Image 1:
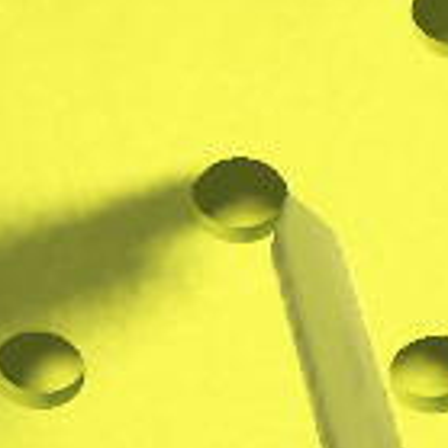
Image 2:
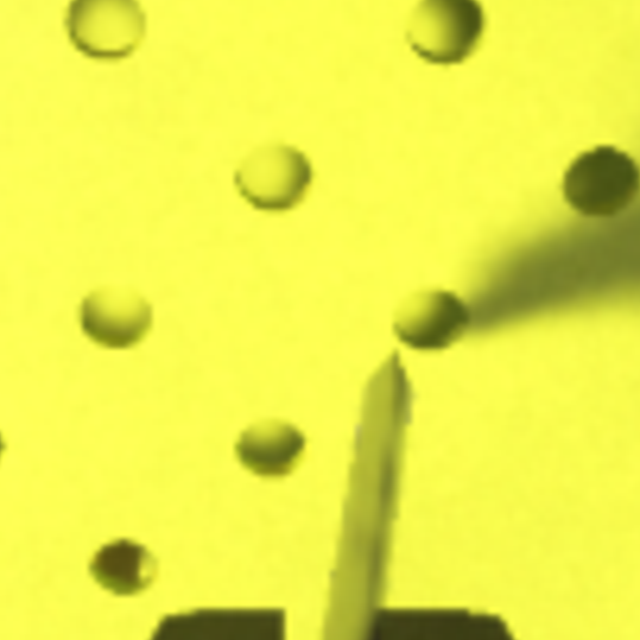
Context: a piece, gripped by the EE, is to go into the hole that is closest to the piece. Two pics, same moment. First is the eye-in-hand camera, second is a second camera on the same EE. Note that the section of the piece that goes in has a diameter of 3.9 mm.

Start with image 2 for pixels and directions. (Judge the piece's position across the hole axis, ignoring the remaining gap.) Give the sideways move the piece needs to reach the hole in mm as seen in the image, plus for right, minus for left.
+3.0 mm

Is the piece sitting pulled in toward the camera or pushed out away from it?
Pushed out away from the camera, 1.2 mm.

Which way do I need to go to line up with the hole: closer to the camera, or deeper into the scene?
Closer to the camera.

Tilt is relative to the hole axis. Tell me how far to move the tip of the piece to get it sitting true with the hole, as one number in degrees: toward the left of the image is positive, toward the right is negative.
7°

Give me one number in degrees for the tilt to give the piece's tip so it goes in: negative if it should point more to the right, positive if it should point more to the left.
+7°

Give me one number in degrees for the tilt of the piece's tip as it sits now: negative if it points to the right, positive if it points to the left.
-7°
